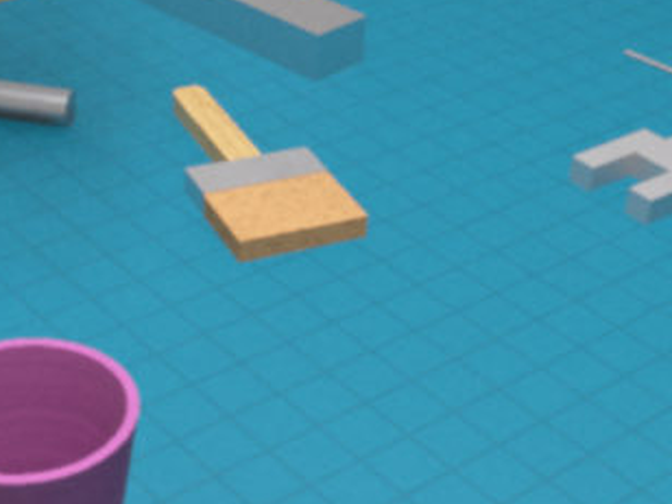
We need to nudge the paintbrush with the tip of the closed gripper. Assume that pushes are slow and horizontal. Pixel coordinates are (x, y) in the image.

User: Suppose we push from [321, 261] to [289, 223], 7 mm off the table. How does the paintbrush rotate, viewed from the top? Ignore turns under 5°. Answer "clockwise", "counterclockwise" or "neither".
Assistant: neither
